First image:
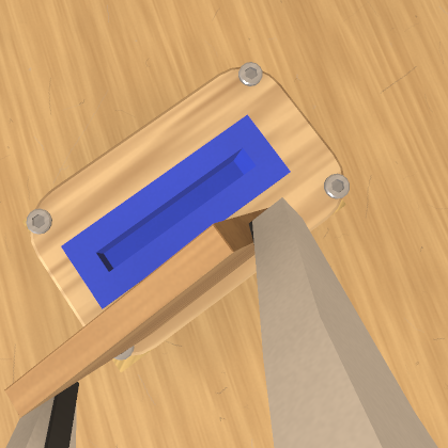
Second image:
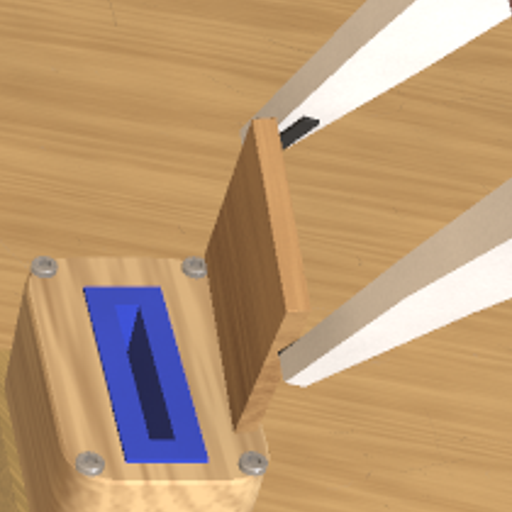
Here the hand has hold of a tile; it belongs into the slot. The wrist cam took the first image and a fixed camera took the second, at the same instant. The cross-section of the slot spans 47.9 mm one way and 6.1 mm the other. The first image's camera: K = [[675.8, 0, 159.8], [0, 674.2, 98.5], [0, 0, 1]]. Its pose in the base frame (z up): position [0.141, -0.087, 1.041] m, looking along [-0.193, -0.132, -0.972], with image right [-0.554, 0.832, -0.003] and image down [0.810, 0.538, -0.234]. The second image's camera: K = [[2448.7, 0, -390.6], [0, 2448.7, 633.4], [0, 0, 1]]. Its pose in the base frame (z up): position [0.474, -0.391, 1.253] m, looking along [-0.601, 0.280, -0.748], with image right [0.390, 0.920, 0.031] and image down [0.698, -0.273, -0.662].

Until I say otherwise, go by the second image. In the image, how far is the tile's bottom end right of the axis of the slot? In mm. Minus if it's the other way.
17.5

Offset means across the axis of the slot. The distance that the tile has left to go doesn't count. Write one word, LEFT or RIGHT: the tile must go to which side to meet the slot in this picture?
LEFT

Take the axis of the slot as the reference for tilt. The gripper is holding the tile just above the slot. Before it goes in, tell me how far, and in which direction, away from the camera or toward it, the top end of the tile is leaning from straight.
22 degrees, toward the camera

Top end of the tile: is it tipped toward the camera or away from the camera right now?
toward

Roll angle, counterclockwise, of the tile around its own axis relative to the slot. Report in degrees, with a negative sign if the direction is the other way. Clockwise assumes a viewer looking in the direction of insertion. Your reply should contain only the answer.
1
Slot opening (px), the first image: (177, 208)
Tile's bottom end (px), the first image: (216, 270)
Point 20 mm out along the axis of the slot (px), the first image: (179, 202)
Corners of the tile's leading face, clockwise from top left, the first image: (139, 316), (283, 203), (298, 221), (151, 334)
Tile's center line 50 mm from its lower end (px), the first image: (137, 311)
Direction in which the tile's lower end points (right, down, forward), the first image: [0.35, 0.09, 0.93]
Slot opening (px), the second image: (144, 370)
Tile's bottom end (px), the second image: (229, 342)
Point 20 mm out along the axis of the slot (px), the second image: (160, 306)
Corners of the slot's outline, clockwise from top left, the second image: (114, 304), (139, 304), (175, 439), (149, 439)
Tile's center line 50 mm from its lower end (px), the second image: (271, 237)
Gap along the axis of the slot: 10.2 mm
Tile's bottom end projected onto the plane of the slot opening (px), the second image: (220, 374)
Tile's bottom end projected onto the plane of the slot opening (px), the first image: (212, 269)

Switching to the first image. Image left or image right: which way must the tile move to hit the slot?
Image left
